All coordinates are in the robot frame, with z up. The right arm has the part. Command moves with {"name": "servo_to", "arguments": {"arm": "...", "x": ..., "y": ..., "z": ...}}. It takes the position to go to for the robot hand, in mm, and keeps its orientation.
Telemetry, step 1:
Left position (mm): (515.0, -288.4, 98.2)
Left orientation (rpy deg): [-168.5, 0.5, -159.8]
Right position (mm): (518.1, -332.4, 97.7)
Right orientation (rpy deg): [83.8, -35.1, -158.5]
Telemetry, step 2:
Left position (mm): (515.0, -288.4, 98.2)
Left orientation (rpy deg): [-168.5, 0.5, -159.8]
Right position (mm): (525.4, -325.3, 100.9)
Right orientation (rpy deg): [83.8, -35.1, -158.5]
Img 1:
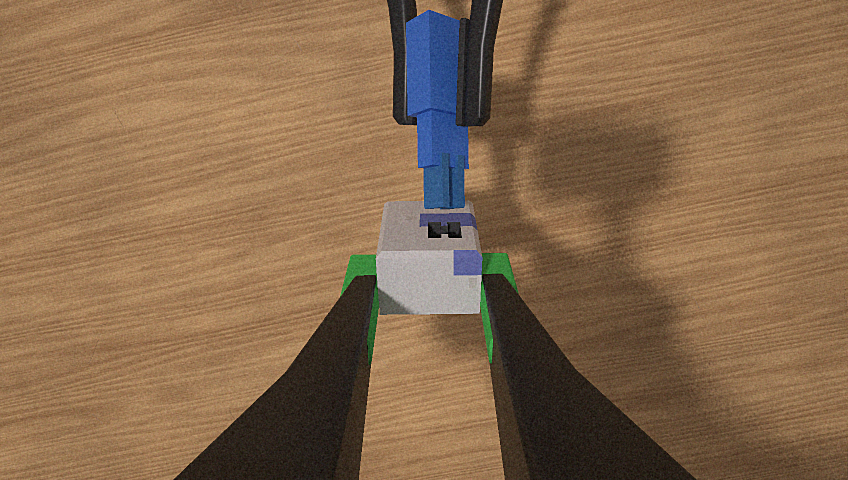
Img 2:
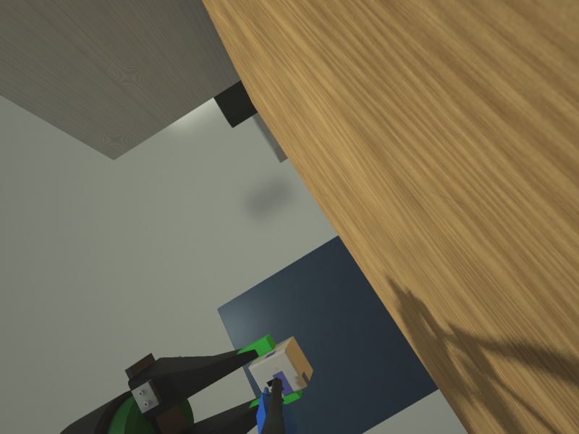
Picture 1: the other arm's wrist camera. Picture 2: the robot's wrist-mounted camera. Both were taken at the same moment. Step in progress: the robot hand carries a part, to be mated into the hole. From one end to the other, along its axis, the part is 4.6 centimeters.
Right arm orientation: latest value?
[83.8, -35.1, -158.5]
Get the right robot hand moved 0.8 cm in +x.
{"name": "servo_to", "arguments": {"arm": "right", "x": 533.4, "y": -325.3, "z": 100.9}}
